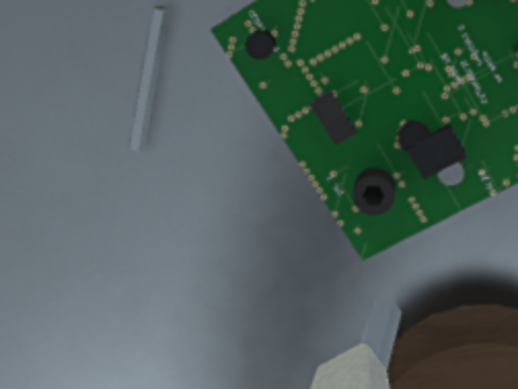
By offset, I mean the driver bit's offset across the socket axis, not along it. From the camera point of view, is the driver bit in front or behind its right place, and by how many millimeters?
In front, 16 mm
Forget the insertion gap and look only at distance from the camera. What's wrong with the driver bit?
Too close to the camera.
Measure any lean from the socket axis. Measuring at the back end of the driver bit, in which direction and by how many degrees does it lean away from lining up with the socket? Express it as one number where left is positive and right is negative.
+6°
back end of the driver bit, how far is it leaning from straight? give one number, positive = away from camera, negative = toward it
+7°
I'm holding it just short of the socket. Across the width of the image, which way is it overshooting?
To the right.
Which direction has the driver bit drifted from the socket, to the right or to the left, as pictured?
It has drifted to the right.
